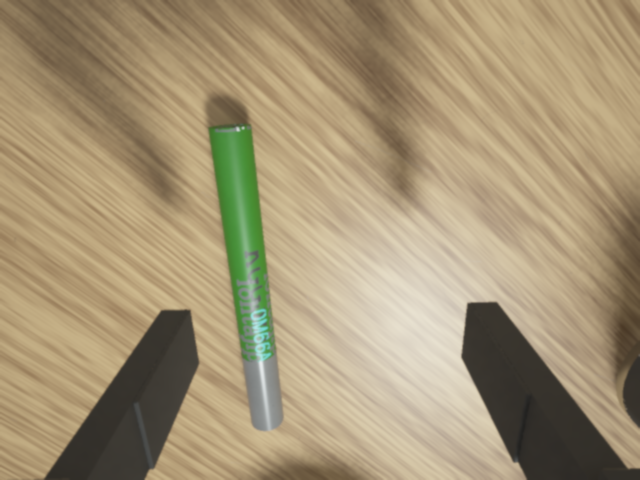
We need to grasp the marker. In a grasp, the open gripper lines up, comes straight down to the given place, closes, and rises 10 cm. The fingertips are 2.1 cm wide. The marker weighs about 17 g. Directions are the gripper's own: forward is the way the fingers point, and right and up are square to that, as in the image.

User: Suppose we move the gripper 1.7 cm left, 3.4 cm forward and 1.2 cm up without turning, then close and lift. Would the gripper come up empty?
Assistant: Yes

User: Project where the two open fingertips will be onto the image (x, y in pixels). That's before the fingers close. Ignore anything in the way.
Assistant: [172, 260] and [393, 254]

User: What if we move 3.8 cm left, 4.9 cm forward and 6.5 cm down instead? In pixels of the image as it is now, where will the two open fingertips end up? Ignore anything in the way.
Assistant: [165, 391] and [340, 388]

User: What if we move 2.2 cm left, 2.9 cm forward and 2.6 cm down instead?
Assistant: [171, 349] and [380, 344]

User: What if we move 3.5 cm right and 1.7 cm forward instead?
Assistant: [305, 307] and [546, 301]

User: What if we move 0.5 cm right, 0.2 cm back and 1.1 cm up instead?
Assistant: [205, 309] and [486, 303]

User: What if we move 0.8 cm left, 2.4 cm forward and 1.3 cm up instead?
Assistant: [186, 268] and [422, 261]

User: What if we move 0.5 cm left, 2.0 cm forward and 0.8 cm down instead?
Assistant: [201, 323] and [432, 318]

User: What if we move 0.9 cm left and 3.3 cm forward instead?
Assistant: [197, 289] and [414, 283]

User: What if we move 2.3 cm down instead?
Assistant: [204, 392] and [457, 387]
